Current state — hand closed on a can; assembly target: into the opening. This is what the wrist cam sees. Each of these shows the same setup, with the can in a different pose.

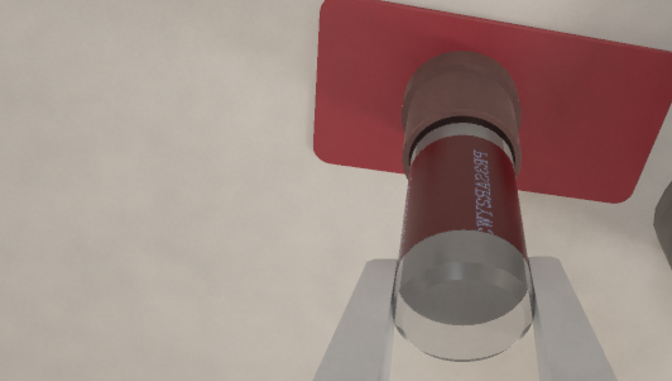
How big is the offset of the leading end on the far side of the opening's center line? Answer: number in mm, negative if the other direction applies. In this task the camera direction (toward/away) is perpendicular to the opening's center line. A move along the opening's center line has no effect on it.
0.0
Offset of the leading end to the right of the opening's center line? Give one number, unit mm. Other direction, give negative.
0.0
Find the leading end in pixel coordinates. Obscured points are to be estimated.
(461, 162)
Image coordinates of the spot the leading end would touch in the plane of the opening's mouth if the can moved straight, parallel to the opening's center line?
(461, 162)

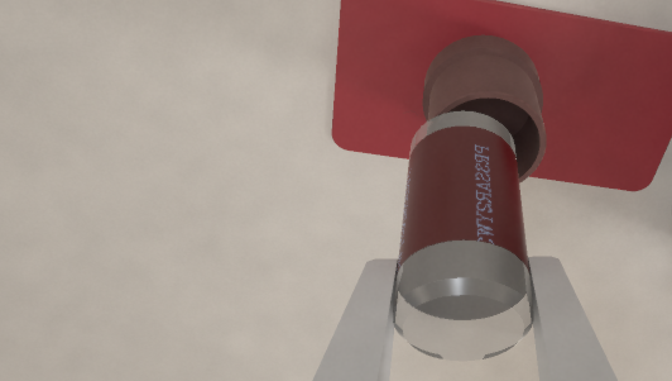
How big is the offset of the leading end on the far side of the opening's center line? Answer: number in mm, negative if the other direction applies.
-0.9
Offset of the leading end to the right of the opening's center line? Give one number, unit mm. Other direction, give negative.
-6.0
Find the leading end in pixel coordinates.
(462, 147)
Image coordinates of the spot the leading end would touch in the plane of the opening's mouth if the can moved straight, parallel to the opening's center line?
(462, 143)

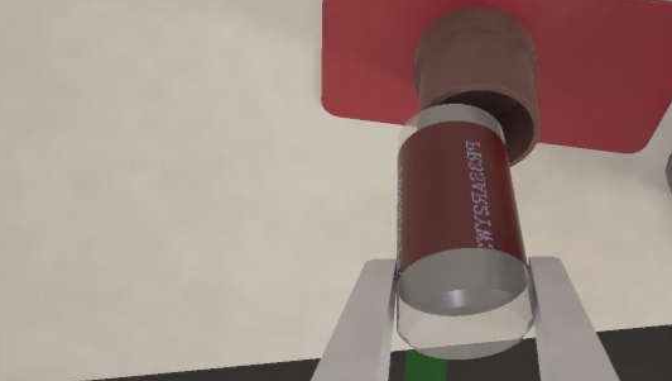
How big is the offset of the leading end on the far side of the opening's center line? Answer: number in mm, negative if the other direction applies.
0.0
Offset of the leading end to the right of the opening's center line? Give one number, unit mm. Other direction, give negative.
-7.1
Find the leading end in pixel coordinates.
(450, 137)
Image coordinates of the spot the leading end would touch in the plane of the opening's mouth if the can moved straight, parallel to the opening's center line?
(450, 133)

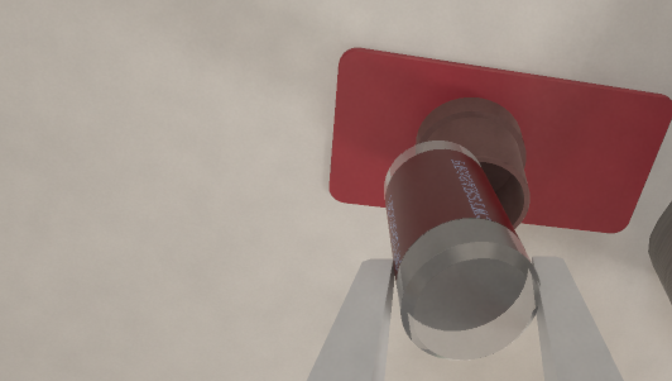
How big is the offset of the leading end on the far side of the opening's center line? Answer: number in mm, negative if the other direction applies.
-10.6
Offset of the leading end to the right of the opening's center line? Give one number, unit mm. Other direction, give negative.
-10.9
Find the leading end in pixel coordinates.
(433, 183)
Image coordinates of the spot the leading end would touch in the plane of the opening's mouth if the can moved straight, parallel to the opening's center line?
(433, 173)
